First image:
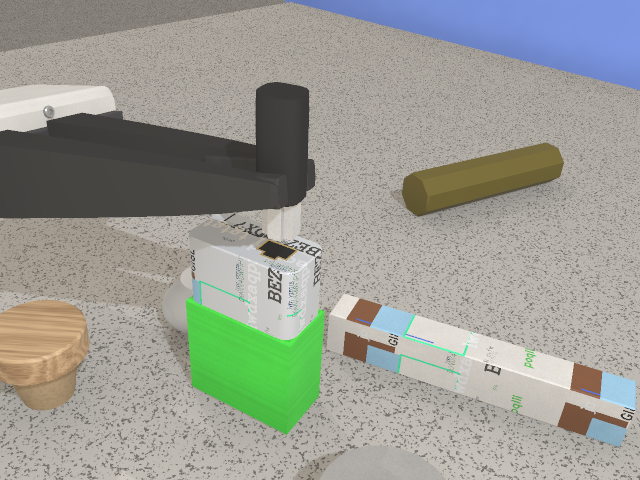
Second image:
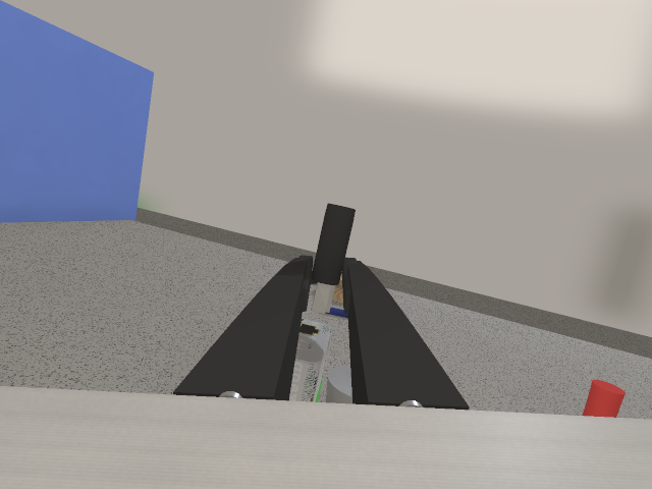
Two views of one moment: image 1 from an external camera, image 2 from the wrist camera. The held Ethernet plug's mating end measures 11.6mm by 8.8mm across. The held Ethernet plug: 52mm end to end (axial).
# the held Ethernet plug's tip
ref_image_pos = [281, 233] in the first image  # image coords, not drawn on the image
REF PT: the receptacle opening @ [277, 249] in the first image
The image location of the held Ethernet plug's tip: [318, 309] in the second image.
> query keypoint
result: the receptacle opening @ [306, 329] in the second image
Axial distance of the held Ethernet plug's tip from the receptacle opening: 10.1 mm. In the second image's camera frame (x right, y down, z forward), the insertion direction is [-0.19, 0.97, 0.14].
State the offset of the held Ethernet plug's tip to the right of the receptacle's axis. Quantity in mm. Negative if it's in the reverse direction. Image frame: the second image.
3.7
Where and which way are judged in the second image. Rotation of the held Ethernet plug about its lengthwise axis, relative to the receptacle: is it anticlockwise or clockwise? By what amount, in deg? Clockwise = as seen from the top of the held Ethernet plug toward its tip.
7 degrees anticlockwise
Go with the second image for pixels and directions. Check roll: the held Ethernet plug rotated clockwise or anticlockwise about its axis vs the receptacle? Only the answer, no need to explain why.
anticlockwise
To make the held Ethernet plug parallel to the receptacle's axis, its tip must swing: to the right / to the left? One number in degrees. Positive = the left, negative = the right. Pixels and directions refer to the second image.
-1
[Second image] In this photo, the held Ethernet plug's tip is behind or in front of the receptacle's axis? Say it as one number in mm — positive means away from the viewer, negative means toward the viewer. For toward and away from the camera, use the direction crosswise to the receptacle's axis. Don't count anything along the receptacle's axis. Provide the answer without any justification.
3.5
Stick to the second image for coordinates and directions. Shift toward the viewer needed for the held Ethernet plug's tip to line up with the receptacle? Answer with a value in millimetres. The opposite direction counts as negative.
3.5
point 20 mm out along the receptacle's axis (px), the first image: [278, 201]
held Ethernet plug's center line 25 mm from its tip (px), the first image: [281, 169]
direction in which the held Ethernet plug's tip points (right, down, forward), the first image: [-0.04, 0.84, 0.54]
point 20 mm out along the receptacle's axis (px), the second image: [314, 290]
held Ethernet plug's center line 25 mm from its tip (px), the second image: [329, 260]
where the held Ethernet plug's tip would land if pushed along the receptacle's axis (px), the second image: [314, 328]
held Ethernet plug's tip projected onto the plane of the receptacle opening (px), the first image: [280, 257]
